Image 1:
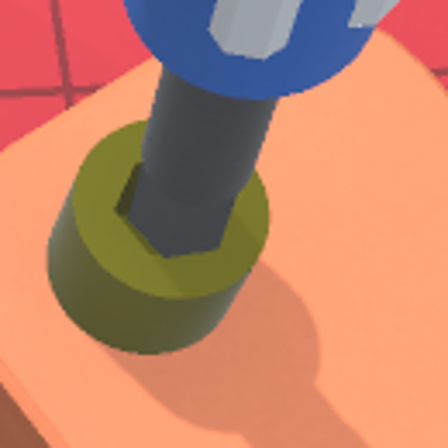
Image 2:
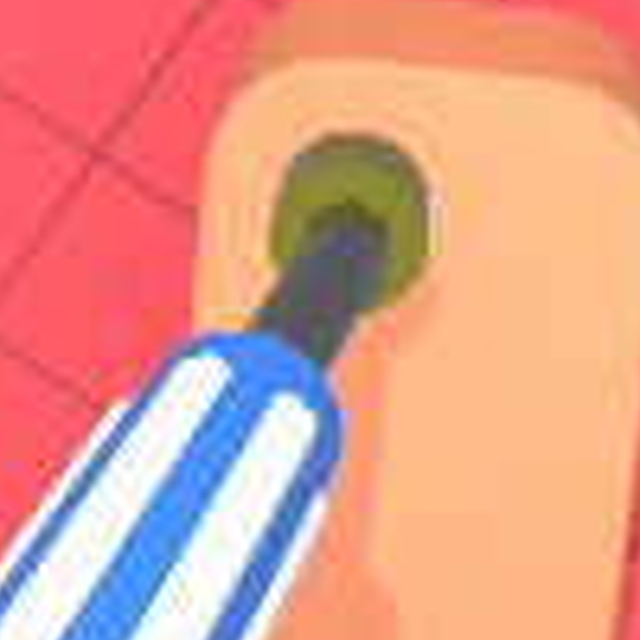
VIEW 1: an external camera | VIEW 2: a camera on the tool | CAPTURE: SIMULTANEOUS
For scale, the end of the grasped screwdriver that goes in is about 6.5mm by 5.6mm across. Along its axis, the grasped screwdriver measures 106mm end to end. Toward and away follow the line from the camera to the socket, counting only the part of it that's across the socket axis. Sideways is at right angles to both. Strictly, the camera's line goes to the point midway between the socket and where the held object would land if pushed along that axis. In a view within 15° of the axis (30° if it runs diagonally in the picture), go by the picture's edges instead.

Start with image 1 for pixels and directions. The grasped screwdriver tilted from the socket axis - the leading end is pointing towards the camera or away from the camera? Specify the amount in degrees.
7° away
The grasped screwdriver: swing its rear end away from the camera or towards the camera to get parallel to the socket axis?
away
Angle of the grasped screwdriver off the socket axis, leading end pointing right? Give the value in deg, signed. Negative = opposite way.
4
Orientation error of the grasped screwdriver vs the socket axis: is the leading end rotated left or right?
right
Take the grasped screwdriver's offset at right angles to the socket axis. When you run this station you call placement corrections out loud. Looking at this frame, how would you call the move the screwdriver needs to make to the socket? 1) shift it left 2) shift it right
1
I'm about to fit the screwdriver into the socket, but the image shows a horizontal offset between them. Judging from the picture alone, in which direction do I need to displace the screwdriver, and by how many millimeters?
Left, 0.6 mm.
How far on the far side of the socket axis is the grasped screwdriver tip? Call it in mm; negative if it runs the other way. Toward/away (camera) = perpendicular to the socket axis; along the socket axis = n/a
-0.3
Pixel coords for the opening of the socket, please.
(171, 207)
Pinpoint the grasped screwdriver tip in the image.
(180, 212)
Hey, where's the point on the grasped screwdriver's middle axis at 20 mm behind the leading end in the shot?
(218, 88)
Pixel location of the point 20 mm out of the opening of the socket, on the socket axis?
(249, 56)
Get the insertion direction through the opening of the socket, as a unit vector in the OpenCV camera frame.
[-0.05, 0.41, 0.91]
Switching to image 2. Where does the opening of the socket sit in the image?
(347, 241)
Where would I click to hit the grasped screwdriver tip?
(346, 252)
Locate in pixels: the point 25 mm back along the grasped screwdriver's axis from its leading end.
(274, 369)
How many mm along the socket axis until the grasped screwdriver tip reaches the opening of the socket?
0.5 mm
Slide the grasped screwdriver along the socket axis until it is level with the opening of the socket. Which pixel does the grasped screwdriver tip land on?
(346, 249)
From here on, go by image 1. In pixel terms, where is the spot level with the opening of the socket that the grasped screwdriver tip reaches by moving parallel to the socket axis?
(178, 216)
